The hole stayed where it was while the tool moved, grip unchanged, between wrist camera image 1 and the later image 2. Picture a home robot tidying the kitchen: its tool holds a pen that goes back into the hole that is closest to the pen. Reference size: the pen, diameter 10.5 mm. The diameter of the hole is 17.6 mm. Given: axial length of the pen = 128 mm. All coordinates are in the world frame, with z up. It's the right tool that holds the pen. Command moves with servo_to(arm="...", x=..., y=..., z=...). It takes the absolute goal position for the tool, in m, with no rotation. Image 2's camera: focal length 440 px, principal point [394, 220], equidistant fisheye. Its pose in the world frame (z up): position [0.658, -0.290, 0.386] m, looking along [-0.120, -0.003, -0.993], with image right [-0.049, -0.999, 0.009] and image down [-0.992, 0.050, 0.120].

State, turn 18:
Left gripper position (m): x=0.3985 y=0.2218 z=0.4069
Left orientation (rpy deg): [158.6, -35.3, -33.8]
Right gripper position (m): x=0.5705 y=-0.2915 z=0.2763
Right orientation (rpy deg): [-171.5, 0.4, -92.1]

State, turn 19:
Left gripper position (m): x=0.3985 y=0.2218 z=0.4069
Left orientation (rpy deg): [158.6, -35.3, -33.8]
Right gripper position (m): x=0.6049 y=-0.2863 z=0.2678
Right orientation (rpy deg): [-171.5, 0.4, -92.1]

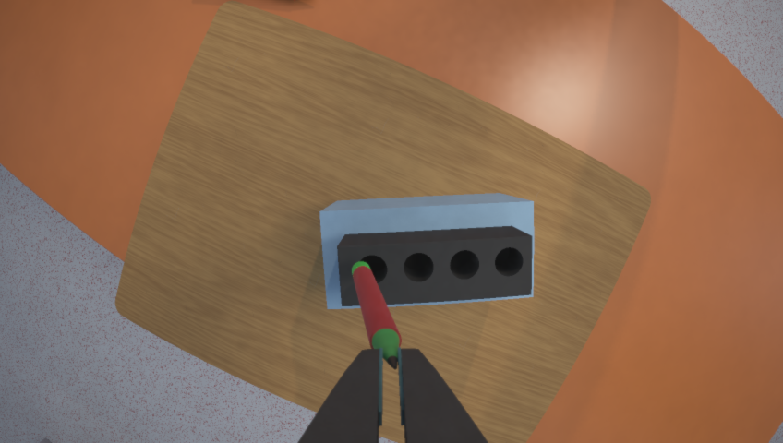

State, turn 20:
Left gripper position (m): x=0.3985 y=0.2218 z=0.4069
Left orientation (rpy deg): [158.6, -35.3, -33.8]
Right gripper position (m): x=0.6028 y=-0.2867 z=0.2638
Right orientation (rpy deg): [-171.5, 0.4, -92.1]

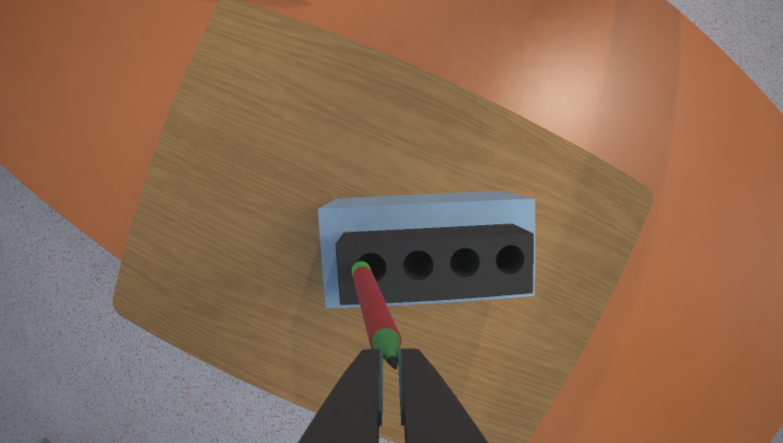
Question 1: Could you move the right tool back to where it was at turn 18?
servo_to(arm="right", x=0.5705, y=-0.2915, z=0.2763)
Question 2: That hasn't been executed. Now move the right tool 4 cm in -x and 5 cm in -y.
servo_to(arm="right", x=0.5628, y=-0.3367, z=0.2638)
